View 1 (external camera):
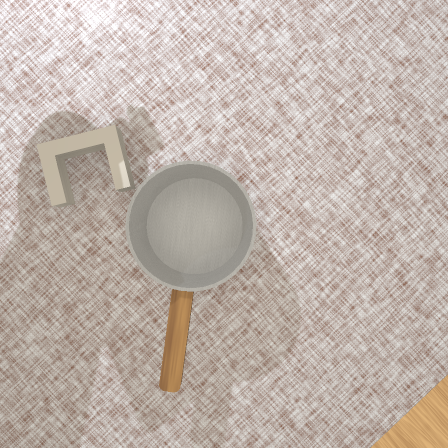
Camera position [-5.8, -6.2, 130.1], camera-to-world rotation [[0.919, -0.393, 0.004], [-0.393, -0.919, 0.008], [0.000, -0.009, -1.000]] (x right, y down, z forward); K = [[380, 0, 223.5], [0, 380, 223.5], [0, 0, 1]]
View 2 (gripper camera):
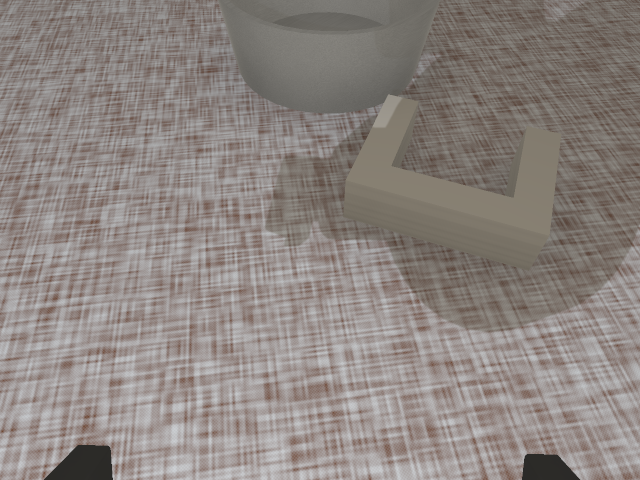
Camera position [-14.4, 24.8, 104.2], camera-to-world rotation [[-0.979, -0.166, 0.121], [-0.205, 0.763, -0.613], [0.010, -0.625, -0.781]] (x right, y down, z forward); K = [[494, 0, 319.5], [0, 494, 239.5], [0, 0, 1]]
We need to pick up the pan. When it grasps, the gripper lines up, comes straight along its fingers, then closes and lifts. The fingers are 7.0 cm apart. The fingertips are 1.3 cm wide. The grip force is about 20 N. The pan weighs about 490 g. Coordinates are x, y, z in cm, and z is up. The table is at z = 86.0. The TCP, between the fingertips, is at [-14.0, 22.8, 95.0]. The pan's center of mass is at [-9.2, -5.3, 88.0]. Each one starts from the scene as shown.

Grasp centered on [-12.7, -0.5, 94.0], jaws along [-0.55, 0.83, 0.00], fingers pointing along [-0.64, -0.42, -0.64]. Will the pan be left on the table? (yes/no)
yes

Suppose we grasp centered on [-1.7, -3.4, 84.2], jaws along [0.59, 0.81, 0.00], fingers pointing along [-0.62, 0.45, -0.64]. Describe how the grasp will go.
A finger hits the table on the way in.
